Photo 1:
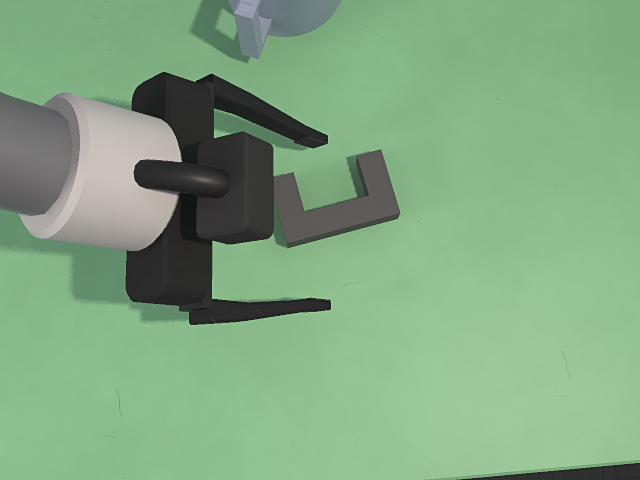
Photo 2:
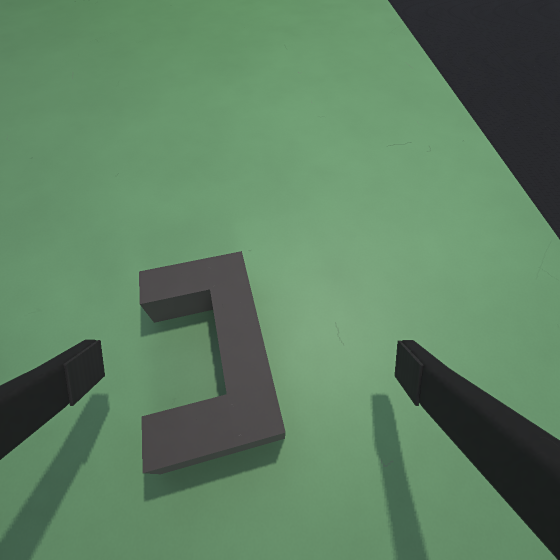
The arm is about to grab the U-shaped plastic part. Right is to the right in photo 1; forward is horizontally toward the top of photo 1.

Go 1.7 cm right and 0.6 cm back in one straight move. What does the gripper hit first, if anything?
Nothing
